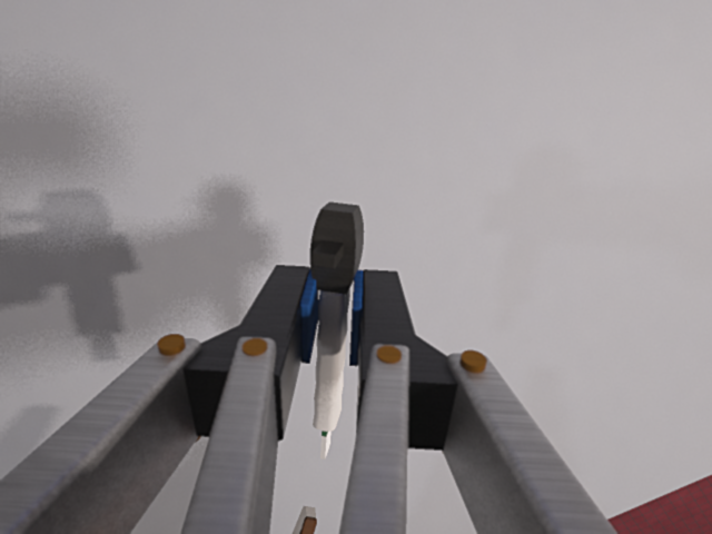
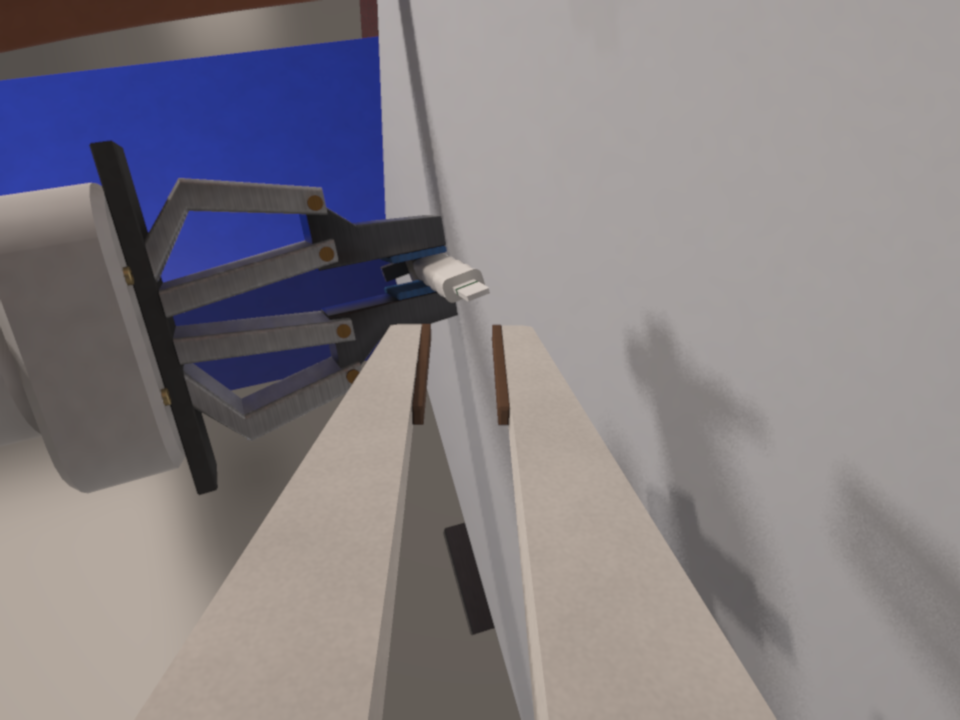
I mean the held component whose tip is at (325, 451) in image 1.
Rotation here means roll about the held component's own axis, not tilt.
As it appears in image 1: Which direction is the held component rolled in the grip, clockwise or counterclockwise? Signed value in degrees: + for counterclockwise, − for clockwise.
-9
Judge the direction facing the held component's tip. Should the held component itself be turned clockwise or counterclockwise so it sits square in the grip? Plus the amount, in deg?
9° clockwise
